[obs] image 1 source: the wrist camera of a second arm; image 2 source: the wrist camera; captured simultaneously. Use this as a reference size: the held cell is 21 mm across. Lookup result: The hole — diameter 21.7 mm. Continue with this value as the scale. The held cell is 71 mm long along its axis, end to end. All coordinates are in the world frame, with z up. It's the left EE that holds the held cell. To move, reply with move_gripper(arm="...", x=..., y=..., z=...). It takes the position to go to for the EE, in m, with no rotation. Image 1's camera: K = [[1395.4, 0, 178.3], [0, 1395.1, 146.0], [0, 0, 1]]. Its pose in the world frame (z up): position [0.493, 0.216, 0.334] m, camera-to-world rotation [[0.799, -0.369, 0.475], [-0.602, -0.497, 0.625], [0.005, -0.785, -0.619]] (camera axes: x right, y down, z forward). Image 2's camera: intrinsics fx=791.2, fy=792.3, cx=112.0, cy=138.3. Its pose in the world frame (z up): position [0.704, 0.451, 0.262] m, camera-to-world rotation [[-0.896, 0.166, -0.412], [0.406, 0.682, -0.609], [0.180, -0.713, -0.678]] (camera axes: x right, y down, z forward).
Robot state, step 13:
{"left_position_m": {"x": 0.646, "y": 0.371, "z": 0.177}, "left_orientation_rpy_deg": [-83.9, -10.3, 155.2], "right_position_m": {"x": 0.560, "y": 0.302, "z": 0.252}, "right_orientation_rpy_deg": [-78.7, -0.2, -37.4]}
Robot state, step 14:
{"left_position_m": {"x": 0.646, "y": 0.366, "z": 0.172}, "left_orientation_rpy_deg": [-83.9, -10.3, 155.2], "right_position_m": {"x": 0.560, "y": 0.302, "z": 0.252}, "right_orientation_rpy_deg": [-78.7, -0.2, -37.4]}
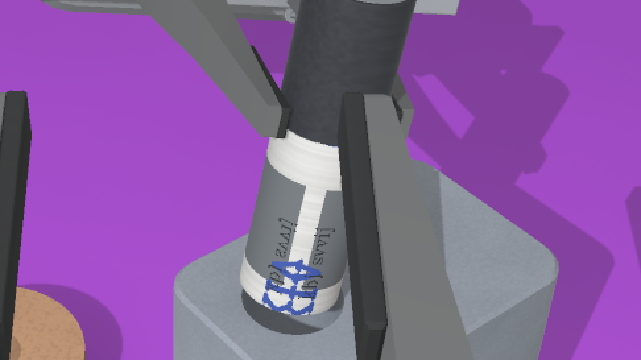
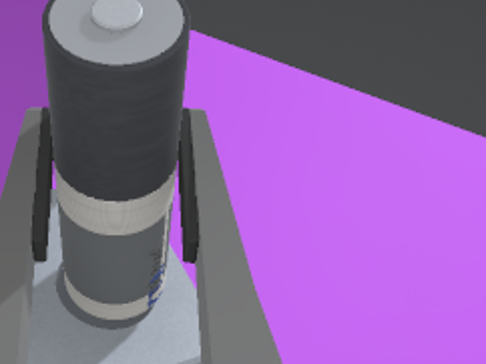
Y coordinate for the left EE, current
0.366
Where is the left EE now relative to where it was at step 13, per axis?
{"x": 0.000, "y": -0.005, "z": -0.005}
